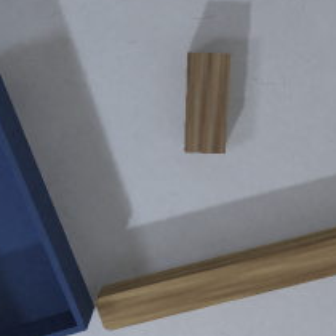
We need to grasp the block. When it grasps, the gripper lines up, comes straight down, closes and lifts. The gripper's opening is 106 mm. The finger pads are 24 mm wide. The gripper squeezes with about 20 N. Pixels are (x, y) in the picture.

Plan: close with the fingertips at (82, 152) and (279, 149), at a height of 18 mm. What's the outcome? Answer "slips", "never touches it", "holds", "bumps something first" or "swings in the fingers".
never touches it
